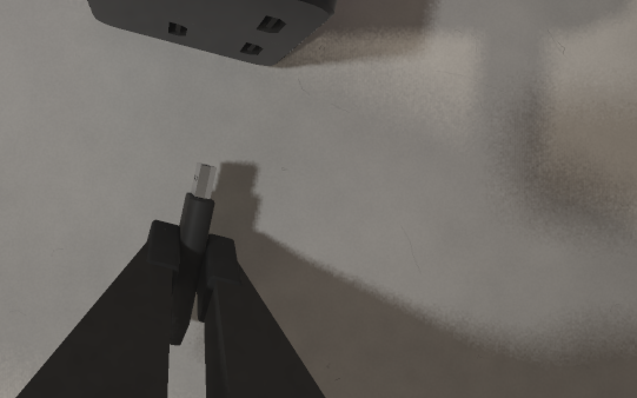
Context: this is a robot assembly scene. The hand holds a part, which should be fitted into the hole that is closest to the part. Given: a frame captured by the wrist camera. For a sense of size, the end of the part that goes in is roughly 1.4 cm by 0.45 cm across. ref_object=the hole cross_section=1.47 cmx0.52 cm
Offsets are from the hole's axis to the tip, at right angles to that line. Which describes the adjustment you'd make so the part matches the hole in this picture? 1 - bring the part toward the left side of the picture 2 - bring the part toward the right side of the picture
2
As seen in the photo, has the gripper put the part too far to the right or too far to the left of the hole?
It has put it too far to the left.
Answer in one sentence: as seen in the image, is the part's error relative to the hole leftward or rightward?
Its error is leftward.
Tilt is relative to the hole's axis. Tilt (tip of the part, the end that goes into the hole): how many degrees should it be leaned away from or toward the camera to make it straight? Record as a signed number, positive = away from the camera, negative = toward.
2°
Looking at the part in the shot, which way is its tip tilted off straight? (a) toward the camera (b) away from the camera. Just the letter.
a
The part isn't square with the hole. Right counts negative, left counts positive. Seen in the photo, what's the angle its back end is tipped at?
-2°
